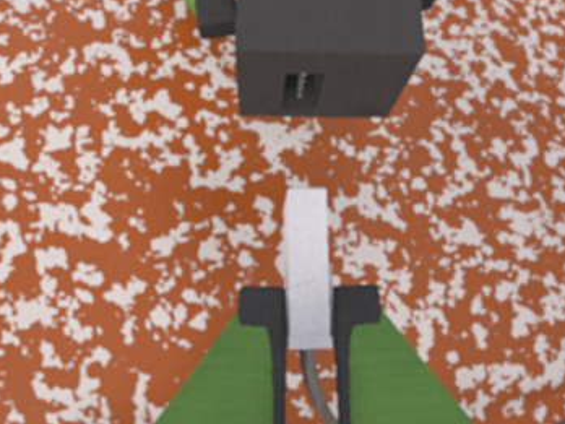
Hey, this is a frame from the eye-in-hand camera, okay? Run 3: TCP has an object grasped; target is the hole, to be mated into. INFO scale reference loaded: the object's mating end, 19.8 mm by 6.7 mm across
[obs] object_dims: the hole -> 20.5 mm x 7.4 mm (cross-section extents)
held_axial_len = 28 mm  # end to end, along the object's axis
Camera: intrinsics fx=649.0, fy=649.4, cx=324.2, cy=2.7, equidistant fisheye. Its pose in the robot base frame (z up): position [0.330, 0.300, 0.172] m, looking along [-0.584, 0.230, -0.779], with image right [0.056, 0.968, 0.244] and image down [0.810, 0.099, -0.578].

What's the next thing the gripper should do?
It's lined up and straight, so slide it straight in.
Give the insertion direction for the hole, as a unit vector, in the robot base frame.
[-0.99, 0.00, 0.13]
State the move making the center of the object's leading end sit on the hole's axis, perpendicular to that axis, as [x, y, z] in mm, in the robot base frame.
[0.0, -0.1, 0.0]
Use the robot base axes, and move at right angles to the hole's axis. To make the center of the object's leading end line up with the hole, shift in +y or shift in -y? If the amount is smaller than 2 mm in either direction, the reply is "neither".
neither
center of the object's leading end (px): (303, 198)
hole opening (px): (301, 93)
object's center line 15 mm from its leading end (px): (304, 275)
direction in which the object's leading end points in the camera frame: [-0.02, -0.88, 0.47]
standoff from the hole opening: 21.6 mm
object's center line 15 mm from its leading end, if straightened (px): (304, 275)
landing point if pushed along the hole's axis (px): (302, 93)
